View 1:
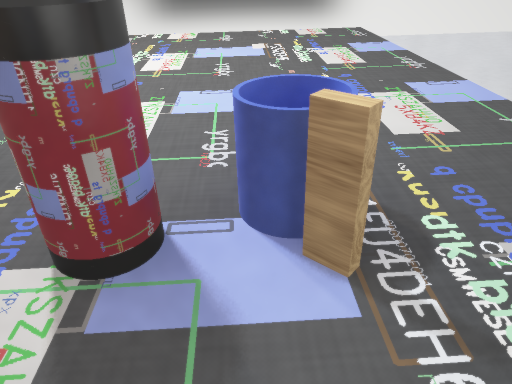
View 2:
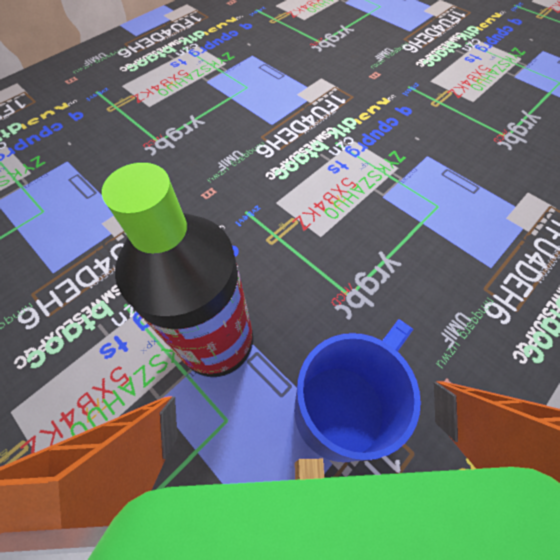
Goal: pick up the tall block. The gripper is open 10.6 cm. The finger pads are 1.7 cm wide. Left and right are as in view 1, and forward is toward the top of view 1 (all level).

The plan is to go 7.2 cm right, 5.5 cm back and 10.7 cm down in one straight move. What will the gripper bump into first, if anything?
Nothing
